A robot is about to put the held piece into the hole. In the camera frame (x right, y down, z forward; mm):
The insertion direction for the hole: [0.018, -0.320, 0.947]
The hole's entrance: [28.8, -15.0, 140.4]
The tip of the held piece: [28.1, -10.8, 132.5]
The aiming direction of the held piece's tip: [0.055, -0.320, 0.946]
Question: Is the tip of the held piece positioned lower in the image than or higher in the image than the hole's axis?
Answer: lower

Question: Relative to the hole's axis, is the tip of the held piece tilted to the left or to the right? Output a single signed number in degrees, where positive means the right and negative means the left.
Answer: 2

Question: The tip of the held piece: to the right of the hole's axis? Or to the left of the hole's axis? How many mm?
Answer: left, 1 mm

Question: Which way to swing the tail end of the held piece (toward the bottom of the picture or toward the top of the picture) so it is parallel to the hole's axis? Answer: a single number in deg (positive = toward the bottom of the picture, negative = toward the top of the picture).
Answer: 0
